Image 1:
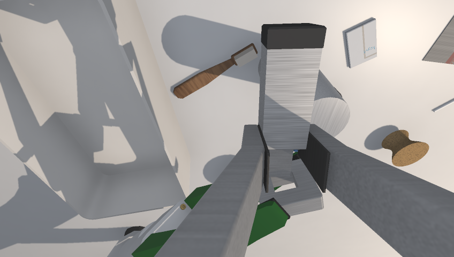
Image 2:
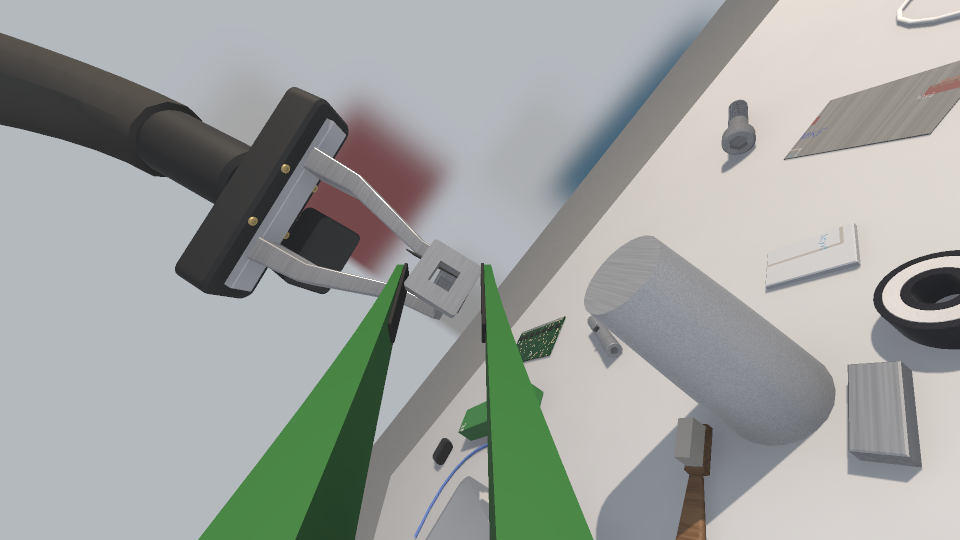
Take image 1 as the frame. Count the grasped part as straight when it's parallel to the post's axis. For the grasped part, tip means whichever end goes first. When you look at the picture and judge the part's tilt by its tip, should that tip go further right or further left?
The tip should go further right.

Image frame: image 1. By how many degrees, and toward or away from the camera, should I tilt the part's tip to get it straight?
6 degrees, away from the camera.

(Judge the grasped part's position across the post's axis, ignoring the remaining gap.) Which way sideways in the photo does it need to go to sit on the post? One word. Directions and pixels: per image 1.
left

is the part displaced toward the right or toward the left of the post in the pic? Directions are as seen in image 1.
toward the right

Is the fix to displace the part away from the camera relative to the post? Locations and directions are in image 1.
Yes

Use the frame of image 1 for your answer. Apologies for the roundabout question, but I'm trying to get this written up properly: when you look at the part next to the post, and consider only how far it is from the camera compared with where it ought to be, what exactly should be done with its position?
Move it farther from the camera

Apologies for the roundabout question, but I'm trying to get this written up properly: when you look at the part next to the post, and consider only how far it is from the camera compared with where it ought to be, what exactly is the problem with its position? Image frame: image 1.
It's too close to the camera
